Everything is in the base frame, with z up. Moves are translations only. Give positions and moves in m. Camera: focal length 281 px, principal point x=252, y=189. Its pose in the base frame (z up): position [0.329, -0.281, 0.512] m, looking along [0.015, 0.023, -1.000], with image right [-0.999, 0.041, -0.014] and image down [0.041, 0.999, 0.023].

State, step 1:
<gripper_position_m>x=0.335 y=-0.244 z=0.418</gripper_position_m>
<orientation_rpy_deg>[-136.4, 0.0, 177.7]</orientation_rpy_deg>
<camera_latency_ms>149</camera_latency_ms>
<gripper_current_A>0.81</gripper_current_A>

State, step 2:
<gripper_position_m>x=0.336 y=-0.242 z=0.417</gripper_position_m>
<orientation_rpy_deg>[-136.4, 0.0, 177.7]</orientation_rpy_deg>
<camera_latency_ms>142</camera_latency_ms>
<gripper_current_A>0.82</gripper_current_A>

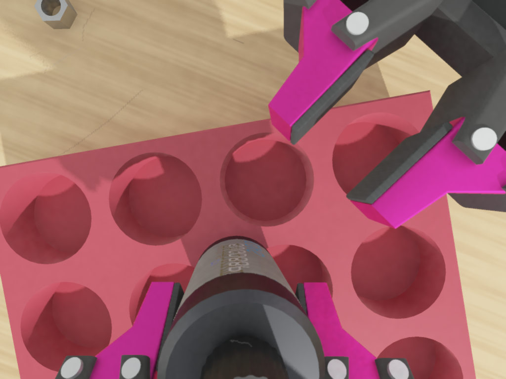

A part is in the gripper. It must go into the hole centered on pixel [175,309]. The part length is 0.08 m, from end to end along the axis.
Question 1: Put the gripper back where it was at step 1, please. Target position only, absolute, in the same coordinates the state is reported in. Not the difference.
x=0.335 y=-0.244 z=0.418
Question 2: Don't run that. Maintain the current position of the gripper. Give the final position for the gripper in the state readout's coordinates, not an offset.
x=0.336 y=-0.242 z=0.417
